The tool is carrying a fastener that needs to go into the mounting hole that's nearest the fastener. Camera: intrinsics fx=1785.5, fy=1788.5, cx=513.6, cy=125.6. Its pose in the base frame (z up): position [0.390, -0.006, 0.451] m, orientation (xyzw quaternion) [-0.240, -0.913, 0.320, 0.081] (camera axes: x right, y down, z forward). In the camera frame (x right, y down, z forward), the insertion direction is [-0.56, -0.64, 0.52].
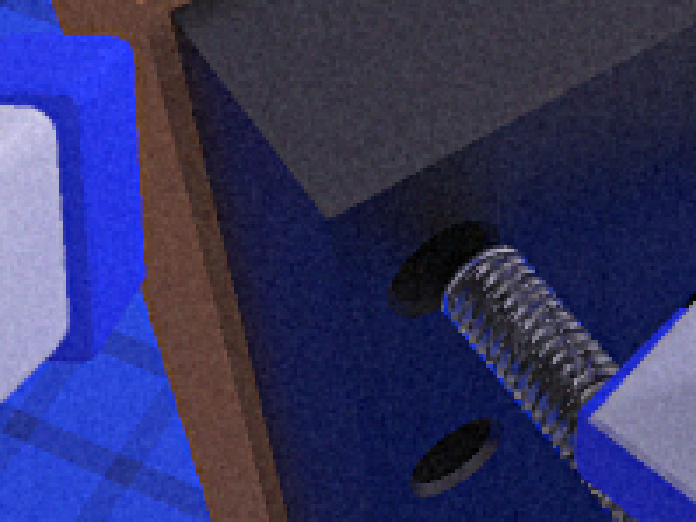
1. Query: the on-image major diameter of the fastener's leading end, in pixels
94 px
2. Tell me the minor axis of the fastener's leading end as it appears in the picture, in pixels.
47 px
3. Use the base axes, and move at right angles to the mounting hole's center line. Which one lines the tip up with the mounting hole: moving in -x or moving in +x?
+x
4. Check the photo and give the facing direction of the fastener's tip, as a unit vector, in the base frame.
[0.09, -1.00, -0.04]
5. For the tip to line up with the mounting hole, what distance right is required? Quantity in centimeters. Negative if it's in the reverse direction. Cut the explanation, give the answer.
-0.21
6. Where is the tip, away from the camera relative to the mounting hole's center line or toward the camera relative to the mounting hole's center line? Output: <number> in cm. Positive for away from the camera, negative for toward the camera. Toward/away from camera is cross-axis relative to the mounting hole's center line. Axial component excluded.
0.36
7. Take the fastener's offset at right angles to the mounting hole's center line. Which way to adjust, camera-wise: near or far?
Near.
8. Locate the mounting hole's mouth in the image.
(444, 268)
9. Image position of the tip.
(480, 279)
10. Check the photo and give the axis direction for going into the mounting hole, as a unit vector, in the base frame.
[0.09, -1.00, 0.00]
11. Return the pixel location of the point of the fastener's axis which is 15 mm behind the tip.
(565, 382)
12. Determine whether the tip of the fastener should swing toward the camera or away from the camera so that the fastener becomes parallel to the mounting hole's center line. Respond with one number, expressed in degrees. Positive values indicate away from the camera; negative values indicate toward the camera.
-2
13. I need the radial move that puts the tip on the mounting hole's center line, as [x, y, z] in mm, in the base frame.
[3.2, 0.3, 2.7]
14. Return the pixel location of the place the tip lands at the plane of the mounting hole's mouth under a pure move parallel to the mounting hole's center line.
(471, 269)
